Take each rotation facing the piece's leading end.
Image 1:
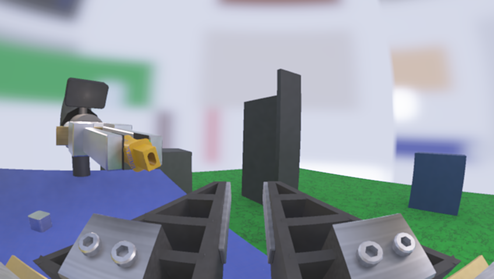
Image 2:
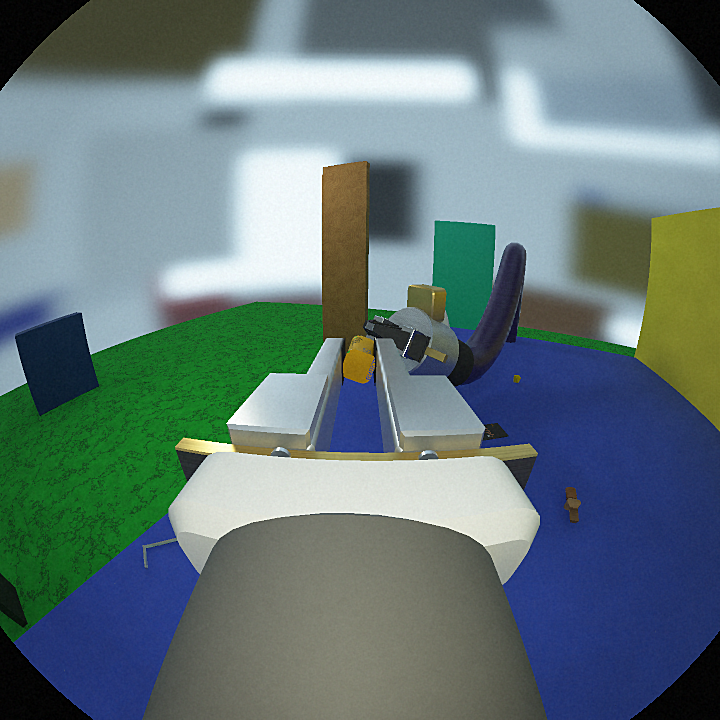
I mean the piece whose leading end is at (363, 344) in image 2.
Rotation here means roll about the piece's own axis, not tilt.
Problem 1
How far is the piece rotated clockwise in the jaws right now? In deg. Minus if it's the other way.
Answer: -19
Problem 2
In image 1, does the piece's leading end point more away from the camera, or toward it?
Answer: toward
